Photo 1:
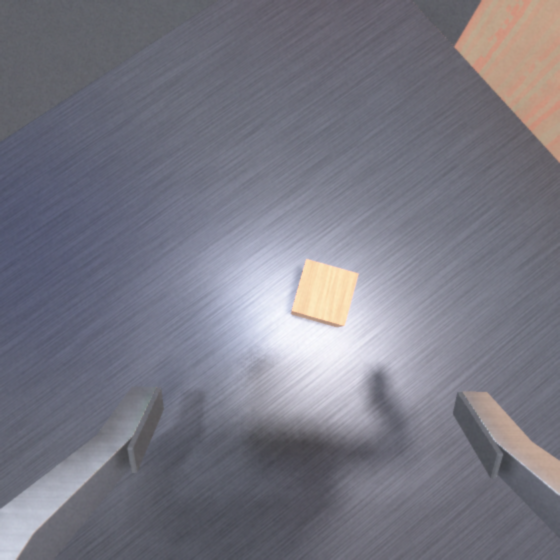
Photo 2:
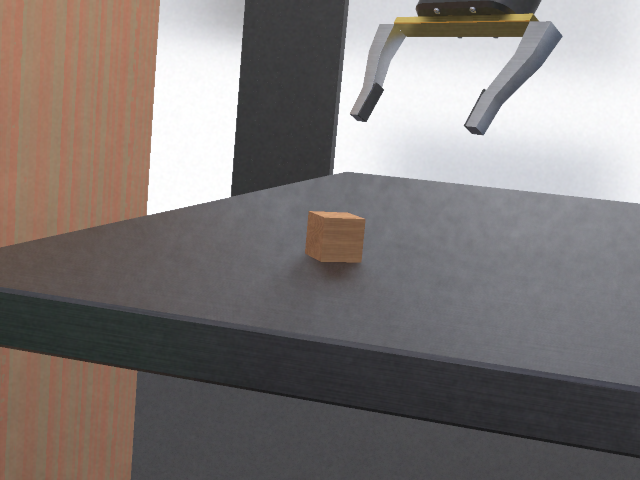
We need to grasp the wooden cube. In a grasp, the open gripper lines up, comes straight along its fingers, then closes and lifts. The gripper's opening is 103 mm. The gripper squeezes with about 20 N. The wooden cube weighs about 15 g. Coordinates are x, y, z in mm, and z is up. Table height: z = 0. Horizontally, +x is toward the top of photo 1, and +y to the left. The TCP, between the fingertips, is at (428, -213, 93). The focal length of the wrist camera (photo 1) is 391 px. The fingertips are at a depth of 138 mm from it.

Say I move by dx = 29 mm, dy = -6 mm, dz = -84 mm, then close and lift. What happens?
It slips out as the fingers close.

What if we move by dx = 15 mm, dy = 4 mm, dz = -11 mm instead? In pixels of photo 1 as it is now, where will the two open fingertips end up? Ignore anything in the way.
(162, 353) and (429, 357)

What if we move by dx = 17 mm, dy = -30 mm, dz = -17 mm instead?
(252, 348) and (509, 352)
